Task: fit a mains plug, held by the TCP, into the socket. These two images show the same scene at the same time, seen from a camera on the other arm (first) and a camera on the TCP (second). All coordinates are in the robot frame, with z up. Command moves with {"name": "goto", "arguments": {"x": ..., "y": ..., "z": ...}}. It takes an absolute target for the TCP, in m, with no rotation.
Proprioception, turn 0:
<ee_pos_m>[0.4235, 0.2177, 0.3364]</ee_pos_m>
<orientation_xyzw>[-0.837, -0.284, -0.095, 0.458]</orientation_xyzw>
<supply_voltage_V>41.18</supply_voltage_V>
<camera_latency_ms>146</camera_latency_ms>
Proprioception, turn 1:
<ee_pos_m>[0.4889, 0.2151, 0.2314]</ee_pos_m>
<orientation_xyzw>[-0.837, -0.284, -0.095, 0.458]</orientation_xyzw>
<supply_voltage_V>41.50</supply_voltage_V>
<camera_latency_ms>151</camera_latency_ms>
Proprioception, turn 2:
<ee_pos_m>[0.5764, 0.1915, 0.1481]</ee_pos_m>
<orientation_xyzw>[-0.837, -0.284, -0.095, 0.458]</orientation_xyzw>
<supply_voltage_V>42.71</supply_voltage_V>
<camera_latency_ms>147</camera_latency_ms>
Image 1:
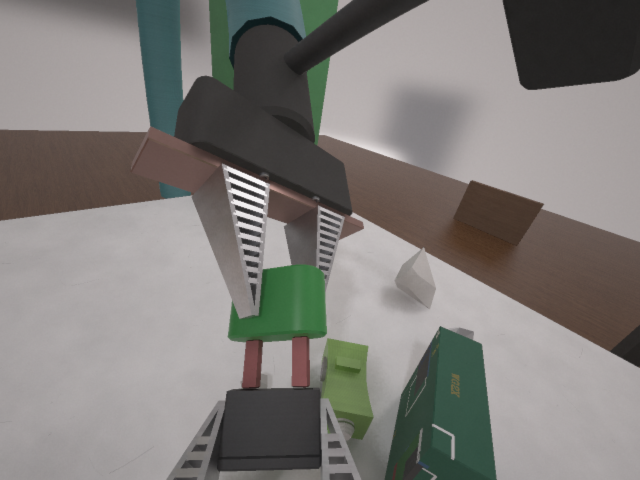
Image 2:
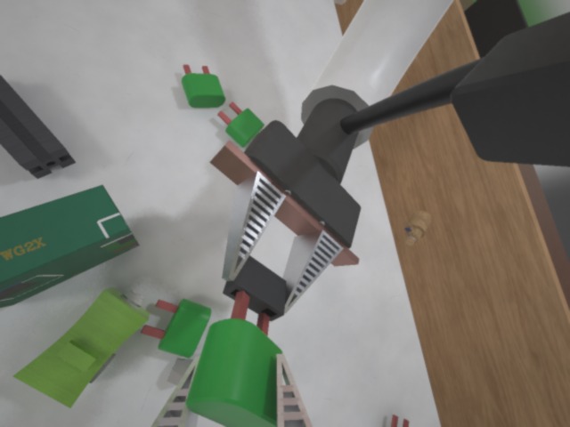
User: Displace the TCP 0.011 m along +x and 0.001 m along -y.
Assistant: {"name": "goto", "arguments": {"x": 0.5874, "y": 0.1905, "z": 0.1481}}
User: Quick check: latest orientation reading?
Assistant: [-0.837, -0.284, -0.095, 0.458]
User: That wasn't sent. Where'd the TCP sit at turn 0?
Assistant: [0.4235, 0.2177, 0.3364]
